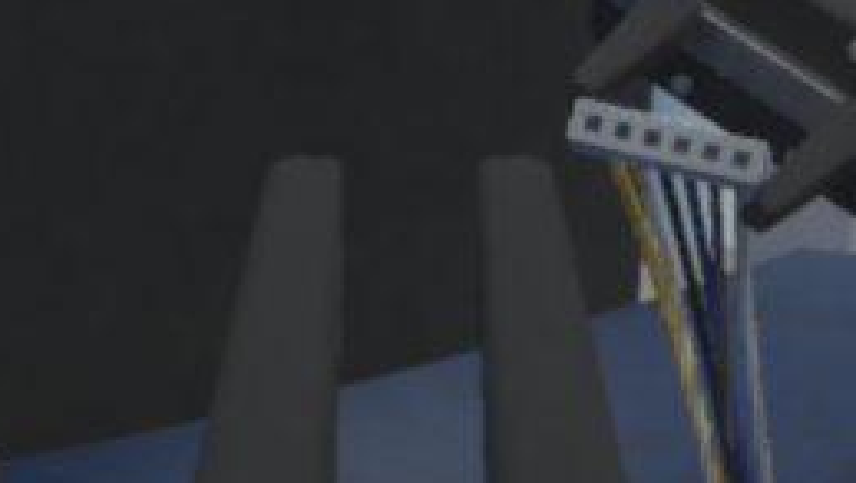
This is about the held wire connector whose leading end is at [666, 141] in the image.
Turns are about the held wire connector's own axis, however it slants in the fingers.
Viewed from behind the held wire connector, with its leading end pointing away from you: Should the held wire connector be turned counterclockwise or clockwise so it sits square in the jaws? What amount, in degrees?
Counterclockwise, 21 degrees
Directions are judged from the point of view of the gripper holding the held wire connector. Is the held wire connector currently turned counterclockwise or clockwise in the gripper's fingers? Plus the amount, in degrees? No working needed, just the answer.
Clockwise, 21 degrees
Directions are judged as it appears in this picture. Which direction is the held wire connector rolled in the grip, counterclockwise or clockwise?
Counterclockwise
